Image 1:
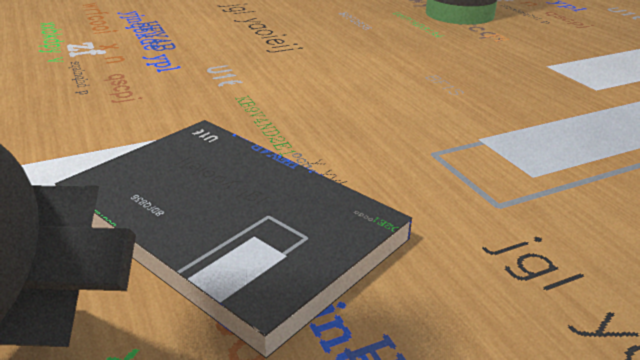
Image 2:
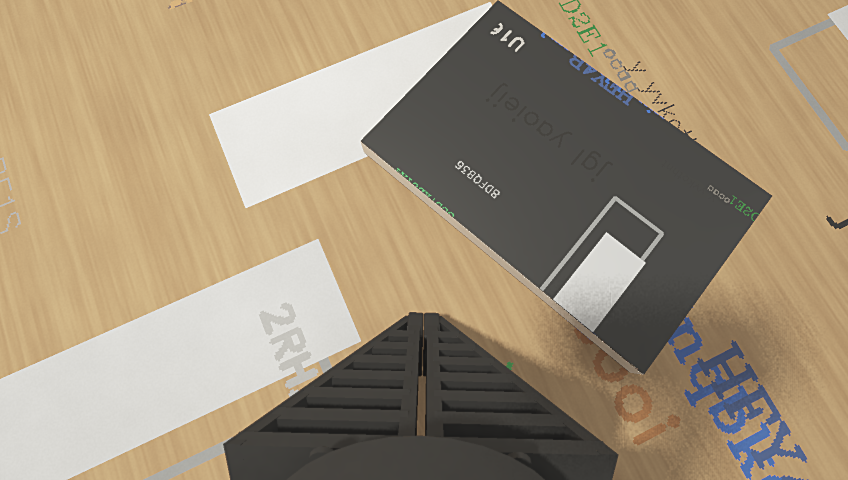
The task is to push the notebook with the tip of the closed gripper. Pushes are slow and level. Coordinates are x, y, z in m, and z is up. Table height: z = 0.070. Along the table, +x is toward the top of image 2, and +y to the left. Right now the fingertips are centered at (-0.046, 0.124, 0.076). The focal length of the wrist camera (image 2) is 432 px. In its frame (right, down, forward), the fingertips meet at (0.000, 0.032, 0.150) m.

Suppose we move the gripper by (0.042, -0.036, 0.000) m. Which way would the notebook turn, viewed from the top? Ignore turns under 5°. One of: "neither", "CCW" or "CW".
neither

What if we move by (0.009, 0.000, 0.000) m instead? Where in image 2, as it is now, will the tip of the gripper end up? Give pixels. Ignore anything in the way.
(423, 307)
